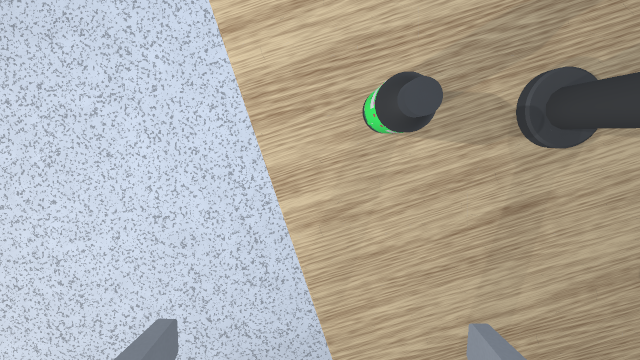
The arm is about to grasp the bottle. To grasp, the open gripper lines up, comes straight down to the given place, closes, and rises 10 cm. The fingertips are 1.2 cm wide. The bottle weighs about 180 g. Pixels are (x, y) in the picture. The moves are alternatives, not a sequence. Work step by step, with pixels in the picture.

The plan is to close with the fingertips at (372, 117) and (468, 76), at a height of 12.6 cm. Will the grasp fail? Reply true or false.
Way in: clear.
The fingers overlap it by 2.3 cm from their tips.
Width at the pads: 2.7 cm
Once gripped, the pads press on it head-on.
Weight: about 180 g
Center of mass: (396, 106), 0.0 cm horizontally from the middle of where it's gripped
The pads can hold that.
Answer: false

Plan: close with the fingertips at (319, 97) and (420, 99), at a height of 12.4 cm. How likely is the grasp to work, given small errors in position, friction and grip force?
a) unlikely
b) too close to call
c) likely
Way in: a finger hits the bottle at (435, 89).
Answer: a

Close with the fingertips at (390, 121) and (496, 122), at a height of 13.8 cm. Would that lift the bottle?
Way in: clear.
The fingers overlap it by 1.0 cm from their tips.
They only catch its edge, so the first finger pushes it aside.
Answer: No.
